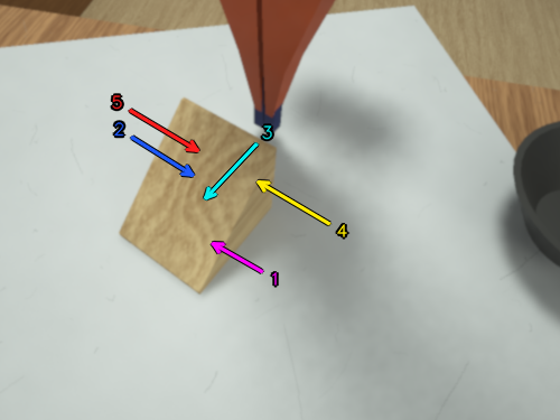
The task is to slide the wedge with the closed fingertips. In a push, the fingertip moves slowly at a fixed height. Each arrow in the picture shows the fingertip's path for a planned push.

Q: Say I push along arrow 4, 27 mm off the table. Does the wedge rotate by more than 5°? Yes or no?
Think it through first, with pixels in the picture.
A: The push goes from [328, 223] to [258, 182].
In the picture, it goes mostly left.
The center of mass is at [205, 191]. Projected to the push's height, it's at [203, 179].
The push's line passes above the center of mass.
Pushing left, above the center of mass, turns it counterclockwise.
Answer: Yes
